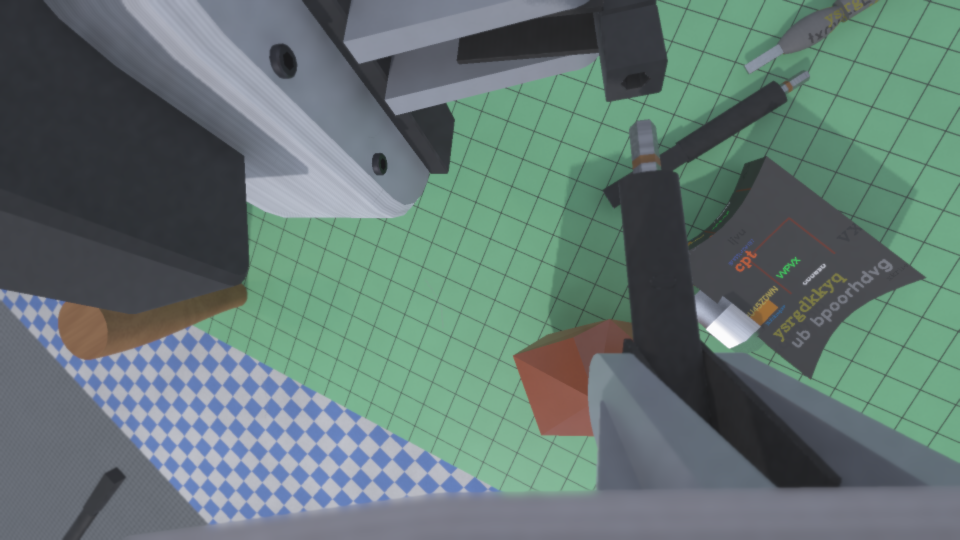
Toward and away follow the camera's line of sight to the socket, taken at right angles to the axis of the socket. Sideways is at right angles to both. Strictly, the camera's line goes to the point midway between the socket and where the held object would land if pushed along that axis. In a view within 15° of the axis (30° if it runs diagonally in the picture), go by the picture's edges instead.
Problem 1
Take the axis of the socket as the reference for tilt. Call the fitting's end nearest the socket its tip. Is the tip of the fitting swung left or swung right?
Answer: It's swung right.
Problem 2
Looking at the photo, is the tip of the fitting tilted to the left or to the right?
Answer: To the right.
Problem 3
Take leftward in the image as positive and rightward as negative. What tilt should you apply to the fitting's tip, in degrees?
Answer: 2.6°
